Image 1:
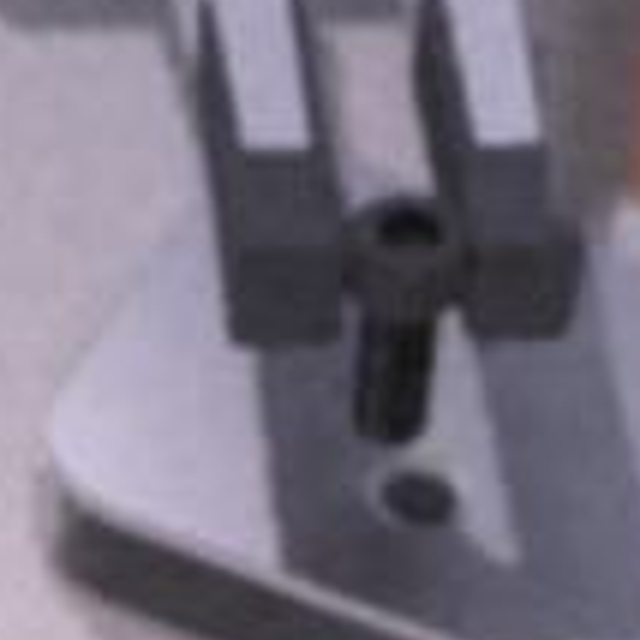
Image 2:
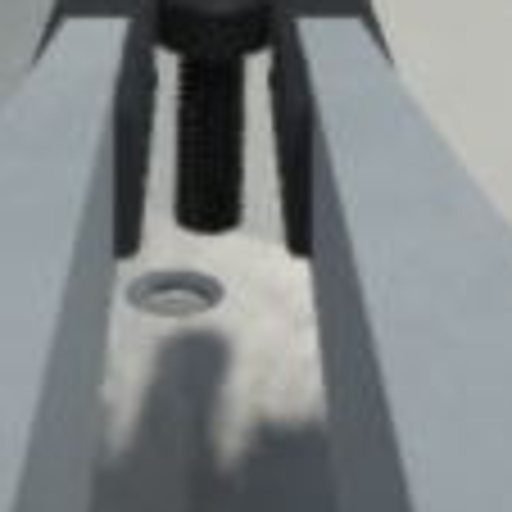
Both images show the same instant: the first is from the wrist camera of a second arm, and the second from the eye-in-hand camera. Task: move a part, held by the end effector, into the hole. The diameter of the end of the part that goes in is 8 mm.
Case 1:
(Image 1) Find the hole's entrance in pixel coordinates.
(420, 490)
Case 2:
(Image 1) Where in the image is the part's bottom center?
(390, 421)
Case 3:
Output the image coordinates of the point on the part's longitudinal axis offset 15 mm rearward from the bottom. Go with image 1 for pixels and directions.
(401, 317)
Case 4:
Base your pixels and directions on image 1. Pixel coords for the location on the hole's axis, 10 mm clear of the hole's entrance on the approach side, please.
(430, 423)
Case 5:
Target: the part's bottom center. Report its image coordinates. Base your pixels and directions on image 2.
(208, 221)
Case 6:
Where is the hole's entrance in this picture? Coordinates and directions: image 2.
(174, 292)
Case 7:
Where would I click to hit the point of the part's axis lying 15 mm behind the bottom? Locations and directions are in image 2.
(211, 91)
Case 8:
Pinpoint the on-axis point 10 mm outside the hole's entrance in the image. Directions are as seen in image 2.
(174, 208)
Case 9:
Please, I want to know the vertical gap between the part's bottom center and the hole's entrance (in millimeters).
9.1
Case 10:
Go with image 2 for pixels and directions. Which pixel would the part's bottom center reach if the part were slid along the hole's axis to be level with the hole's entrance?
(208, 297)
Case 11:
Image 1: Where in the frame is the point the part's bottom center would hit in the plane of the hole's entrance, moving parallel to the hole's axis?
(382, 482)
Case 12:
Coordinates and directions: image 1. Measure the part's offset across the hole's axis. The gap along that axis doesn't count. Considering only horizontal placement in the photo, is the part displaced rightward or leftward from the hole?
It's displaced leftward.
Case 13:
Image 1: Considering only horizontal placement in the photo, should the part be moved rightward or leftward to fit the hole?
It should be moved rightward.
